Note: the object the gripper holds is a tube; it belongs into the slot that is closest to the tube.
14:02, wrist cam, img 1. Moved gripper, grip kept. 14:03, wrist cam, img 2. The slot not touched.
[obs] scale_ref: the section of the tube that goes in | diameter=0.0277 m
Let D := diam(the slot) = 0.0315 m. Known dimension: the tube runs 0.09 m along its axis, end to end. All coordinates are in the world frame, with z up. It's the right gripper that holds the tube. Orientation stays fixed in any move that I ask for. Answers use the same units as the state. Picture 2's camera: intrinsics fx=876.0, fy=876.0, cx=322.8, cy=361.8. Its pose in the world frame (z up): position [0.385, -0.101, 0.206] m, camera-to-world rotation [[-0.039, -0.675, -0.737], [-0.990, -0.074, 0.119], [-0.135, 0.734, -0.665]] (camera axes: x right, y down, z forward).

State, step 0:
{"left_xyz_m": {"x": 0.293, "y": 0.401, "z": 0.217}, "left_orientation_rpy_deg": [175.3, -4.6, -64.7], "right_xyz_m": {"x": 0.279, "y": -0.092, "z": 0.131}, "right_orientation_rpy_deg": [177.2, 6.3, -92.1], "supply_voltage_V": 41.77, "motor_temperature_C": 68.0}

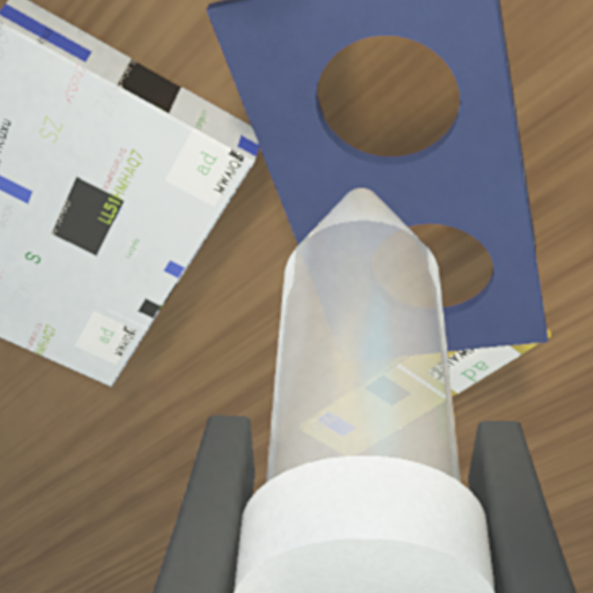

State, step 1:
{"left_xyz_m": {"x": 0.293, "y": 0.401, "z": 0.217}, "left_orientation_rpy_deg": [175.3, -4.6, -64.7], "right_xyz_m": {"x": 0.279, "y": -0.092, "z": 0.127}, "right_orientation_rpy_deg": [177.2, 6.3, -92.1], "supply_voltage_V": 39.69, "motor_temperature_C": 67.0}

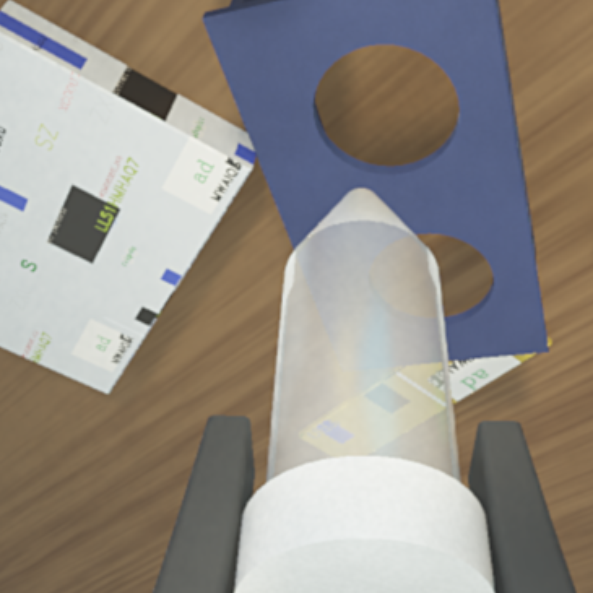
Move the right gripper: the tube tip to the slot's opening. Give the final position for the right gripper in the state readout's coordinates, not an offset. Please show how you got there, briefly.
Now at {"x": 0.279, "y": -0.092, "z": 0.127}
Move by {"x": 0.005, "y": -0.003, "z": -0.025}
x: 0.279 + 0.005 = 0.284
y: -0.092 - 0.003 = -0.095
z: 0.127 - 0.025 = 0.102
Answer: {"x": 0.284, "y": -0.095, "z": 0.102}
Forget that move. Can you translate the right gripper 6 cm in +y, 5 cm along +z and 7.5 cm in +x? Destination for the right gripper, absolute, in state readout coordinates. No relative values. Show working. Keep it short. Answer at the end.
Now at {"x": 0.279, "y": -0.092, "z": 0.127}
Move by {"x": 0.075, "y": 0.060, "z": 0.050}
x: 0.279 + 0.075 = 0.354
y: -0.092 + 0.060 = -0.032
z: 0.127 + 0.050 = 0.177
Answer: {"x": 0.354, "y": -0.032, "z": 0.177}
